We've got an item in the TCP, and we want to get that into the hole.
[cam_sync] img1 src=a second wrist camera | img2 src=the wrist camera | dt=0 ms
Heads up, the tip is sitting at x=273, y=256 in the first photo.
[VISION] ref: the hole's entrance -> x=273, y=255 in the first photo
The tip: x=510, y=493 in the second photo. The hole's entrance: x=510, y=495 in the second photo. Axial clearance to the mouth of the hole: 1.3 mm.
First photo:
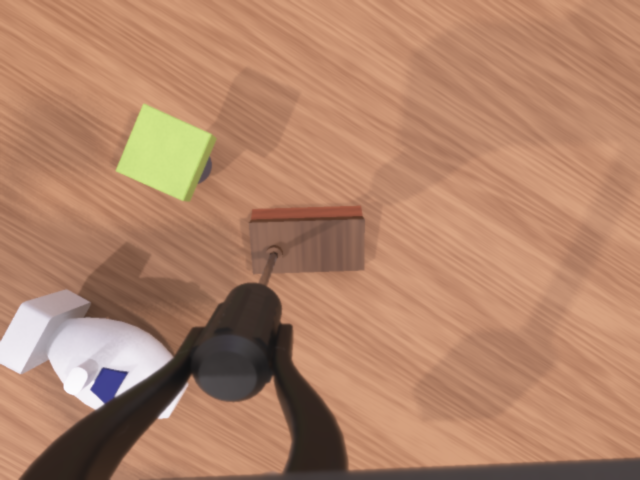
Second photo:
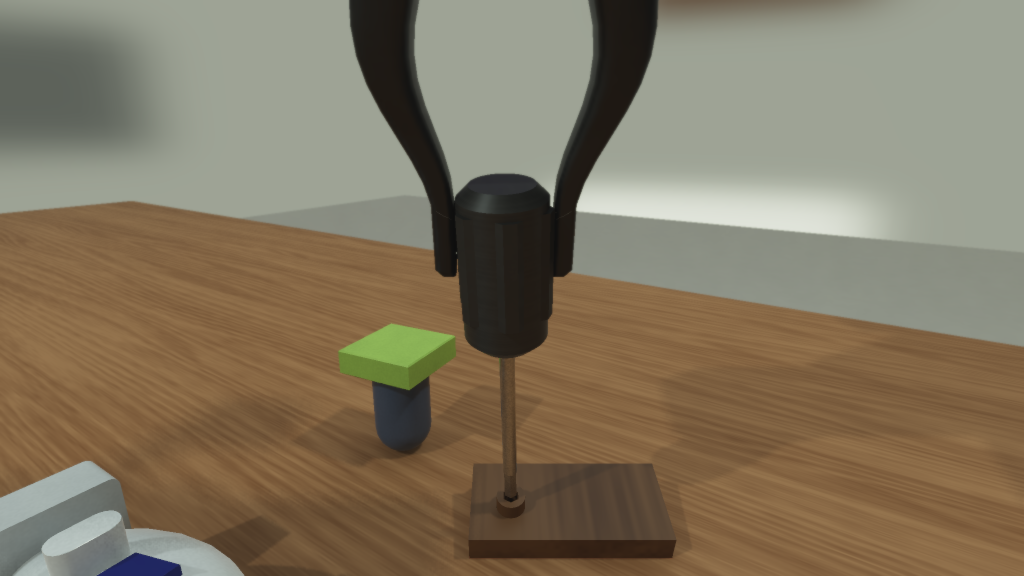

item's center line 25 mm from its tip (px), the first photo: x=266, y=273
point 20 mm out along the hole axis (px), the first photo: x=269, y=268
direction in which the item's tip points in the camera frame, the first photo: [0.00, -0.28, 0.96]
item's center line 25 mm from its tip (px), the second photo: x=509, y=434
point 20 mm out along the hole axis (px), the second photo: x=511, y=449
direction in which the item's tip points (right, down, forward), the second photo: [0.03, 0.88, 0.48]
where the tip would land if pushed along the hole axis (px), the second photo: x=510, y=495
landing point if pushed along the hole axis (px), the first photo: x=273, y=255
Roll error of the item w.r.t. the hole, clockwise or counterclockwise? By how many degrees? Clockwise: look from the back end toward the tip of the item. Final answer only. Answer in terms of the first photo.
0°
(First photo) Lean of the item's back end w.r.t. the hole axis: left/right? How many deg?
1° left
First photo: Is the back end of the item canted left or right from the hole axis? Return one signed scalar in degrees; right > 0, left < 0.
-1
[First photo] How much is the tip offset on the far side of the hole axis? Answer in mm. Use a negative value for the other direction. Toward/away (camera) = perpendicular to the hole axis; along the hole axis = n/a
0
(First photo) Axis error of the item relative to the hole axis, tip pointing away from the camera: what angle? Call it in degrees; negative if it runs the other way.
-1
